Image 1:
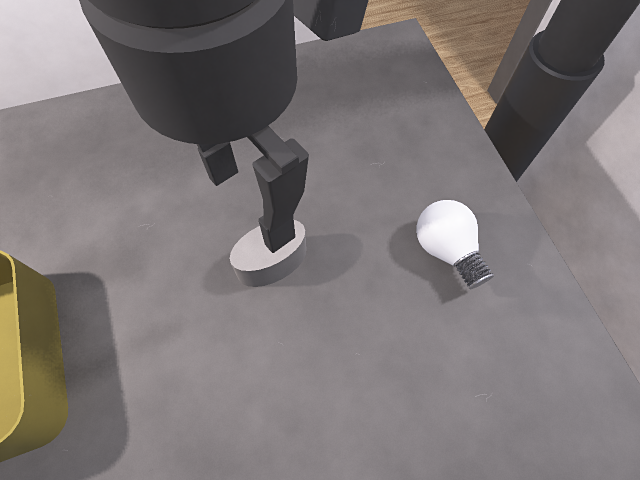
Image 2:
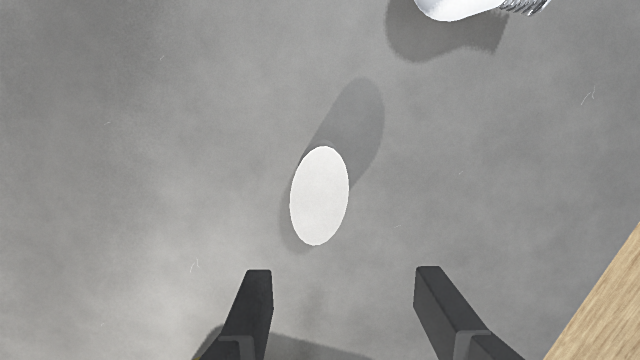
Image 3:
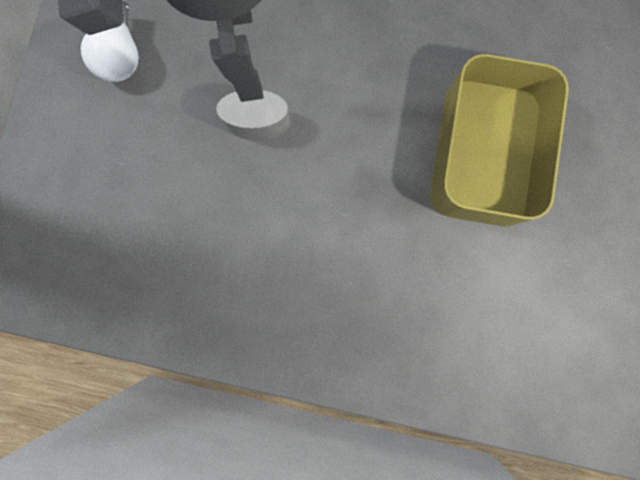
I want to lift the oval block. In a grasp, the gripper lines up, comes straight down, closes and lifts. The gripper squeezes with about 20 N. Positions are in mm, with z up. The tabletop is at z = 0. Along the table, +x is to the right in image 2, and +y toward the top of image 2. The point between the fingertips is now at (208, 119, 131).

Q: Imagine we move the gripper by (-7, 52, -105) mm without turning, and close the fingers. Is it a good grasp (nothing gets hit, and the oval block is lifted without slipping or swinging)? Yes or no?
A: No
